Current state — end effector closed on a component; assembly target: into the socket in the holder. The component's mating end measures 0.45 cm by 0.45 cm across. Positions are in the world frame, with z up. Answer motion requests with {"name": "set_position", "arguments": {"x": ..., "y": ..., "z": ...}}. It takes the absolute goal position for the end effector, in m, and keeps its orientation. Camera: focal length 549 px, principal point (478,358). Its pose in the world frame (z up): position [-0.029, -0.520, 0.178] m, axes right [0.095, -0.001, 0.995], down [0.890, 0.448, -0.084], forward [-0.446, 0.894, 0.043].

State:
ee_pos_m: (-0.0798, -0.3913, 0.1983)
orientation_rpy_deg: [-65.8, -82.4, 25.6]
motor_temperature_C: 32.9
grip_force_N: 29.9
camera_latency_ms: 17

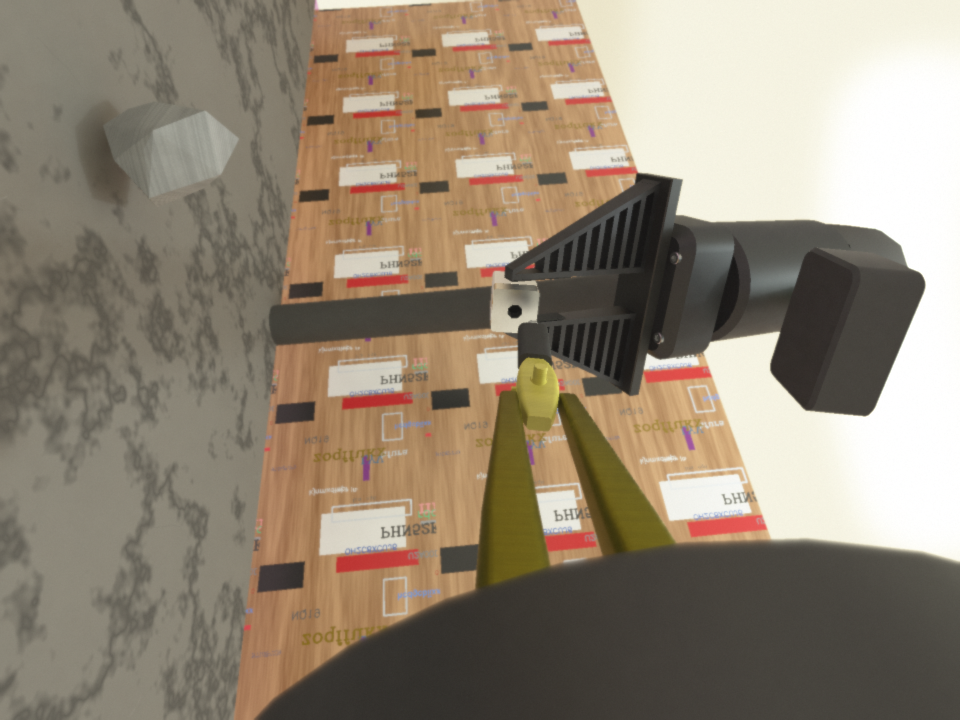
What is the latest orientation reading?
[-65.8, -82.4, 25.6]

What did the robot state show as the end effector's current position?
(-0.0798, -0.3913, 0.1983)

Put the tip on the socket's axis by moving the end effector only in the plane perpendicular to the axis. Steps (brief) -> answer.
Now at (-0.0798, -0.3913, 0.1983)
Move by (-0.0015, -0.0011, -0.0053)
x: -0.0798 - 0.0015 = -0.0813
y: -0.3913 - 0.0011 = -0.3924
z: 0.1983 - 0.0053 = 0.1930
So: {"name": "set_position", "arguments": {"x": -0.0813, "y": -0.3924, "z": 0.1930}}
